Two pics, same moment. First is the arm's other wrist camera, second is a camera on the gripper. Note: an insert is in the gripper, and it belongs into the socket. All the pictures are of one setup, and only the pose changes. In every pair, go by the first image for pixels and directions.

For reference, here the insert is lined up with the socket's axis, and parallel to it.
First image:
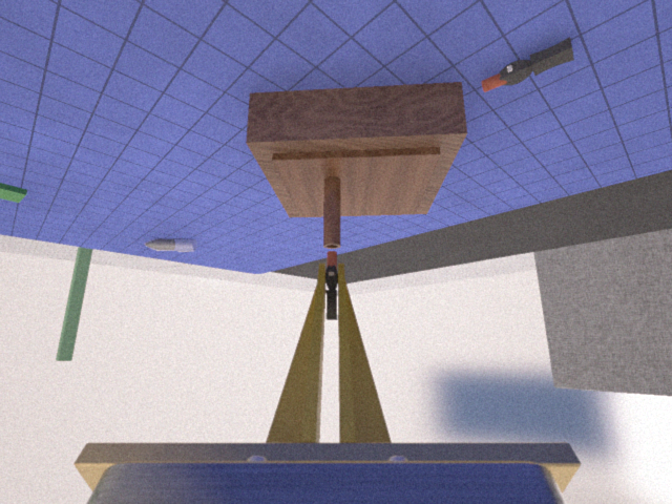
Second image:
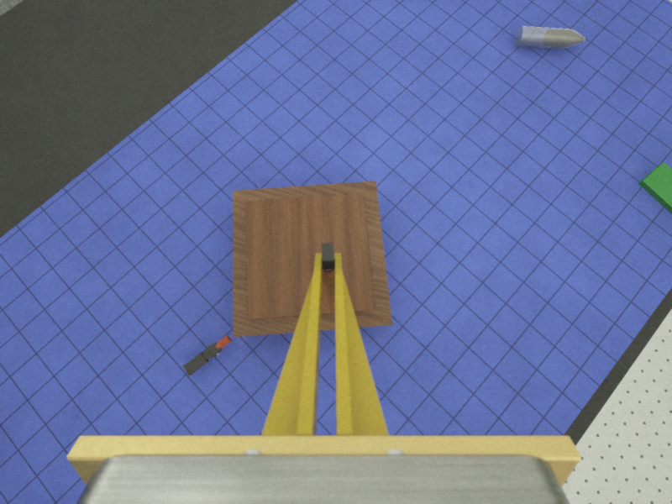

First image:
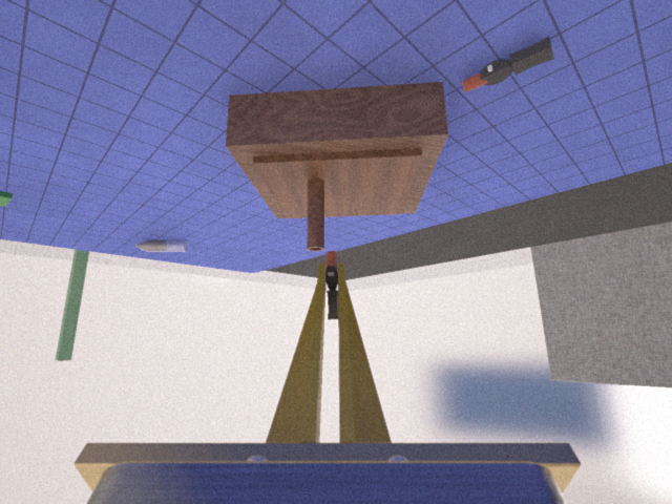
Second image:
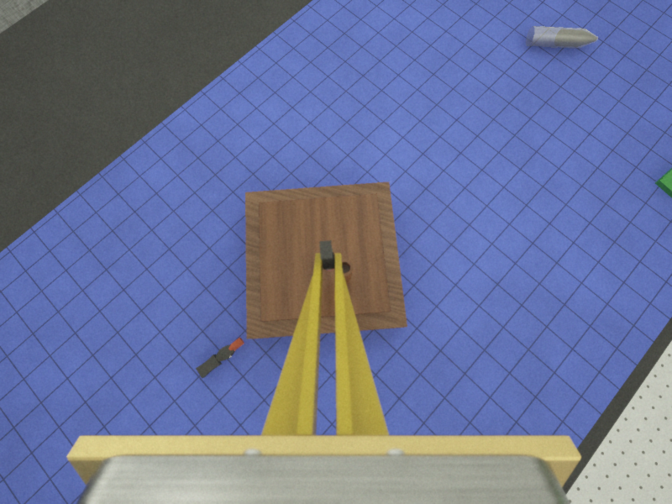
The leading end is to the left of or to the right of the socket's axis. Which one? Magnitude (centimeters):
right, 0.8 cm
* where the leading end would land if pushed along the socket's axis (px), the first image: (330, 249)
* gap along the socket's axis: 0.1 cm
